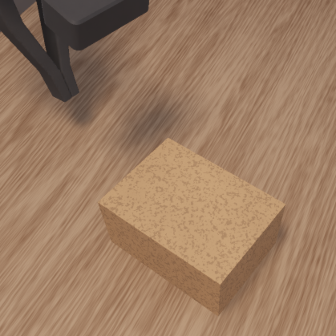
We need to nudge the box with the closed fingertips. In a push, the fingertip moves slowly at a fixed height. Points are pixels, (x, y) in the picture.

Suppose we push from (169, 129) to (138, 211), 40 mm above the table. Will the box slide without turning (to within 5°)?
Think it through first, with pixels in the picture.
In the picture, it goes mostly down.
The center of mass is at (192, 224). Projected to the push's height, it's at (191, 216).
The push's line passes left of the center of mass.
Pushing down, left of the center of mass, turns it counterclockwise.
Answer: No.
